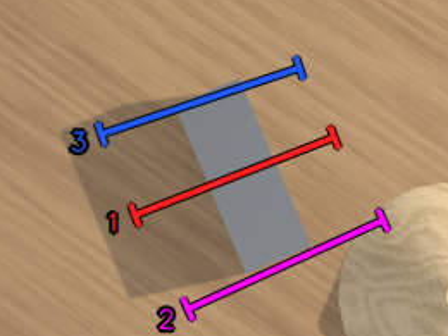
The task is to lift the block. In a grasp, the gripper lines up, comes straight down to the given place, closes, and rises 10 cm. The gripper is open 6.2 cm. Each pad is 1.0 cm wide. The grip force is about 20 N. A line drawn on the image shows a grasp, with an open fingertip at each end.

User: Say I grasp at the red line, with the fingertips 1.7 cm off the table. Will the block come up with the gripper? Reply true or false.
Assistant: true
